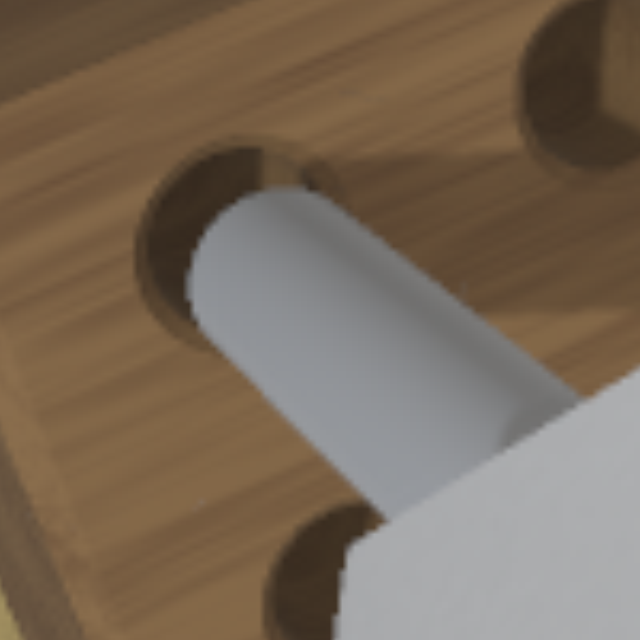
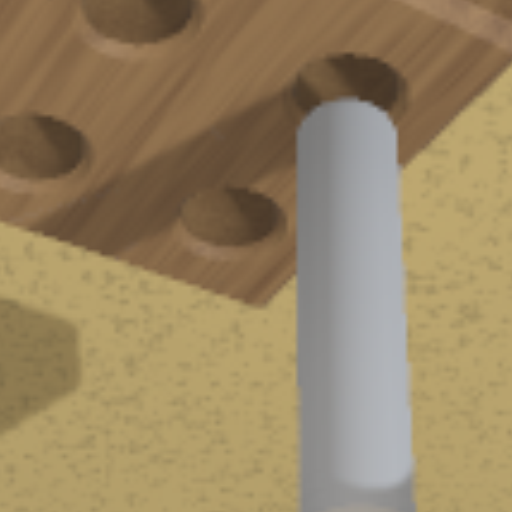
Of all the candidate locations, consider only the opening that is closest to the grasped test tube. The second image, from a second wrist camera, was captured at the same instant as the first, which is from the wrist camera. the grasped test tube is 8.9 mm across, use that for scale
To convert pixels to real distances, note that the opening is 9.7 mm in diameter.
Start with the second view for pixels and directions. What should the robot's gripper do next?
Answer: It's lined up and straight, so push it straight in.
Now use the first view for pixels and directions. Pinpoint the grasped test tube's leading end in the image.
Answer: (270, 270)
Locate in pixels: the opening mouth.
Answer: (245, 245)
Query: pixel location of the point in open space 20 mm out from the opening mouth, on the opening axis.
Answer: (397, 381)
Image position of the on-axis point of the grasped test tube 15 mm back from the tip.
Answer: (386, 373)
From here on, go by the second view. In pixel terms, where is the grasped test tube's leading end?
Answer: (346, 129)
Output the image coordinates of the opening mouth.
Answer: (345, 98)
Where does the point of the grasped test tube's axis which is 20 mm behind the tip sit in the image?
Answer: (351, 313)
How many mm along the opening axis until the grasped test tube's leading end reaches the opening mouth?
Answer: 3.8 mm
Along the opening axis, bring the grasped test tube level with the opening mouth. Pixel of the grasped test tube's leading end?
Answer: (345, 97)
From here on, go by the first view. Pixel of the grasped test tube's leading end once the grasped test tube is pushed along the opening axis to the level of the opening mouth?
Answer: (244, 247)
